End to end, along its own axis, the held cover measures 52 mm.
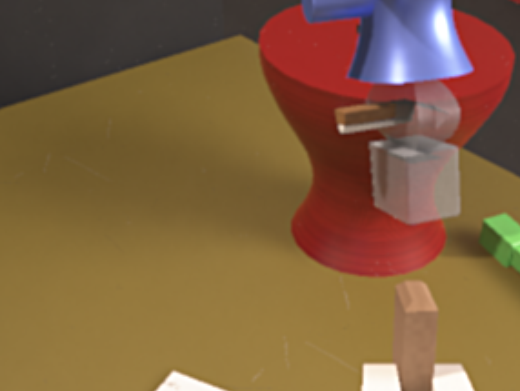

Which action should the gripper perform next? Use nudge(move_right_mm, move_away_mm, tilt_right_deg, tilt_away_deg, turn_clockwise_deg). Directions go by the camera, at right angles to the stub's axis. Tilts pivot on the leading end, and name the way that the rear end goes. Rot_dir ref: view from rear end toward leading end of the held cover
nudge(0.7, -16.1, 6, -1, 16)
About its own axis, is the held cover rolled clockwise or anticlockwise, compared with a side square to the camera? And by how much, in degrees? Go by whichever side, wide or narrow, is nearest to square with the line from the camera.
25 degrees anticlockwise
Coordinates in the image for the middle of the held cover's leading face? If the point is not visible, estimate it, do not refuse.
(416, 210)
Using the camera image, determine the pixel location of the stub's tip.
(416, 290)
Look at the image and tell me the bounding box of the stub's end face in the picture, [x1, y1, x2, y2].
[404, 280, 428, 300]
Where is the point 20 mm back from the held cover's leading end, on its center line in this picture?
(409, 90)
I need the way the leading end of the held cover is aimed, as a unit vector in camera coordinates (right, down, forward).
[0.09, 0.92, 0.39]
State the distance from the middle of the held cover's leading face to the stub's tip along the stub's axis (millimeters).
7.8
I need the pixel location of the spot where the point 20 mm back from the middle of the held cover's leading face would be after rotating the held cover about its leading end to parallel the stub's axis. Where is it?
(422, 90)
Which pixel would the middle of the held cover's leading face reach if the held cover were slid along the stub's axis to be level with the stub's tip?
(413, 253)
